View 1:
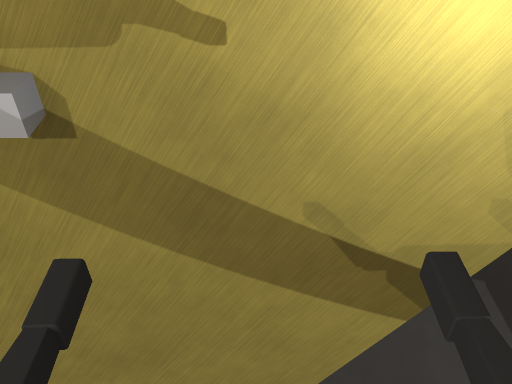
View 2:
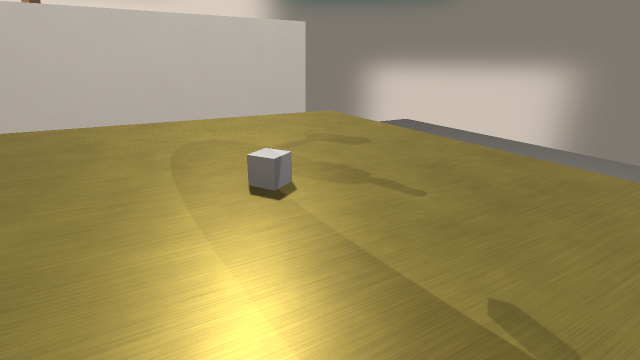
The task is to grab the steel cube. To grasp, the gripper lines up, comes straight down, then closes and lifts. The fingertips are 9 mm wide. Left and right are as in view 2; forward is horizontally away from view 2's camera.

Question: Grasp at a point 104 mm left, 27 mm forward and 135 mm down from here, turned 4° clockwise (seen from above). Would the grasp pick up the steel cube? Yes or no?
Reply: No
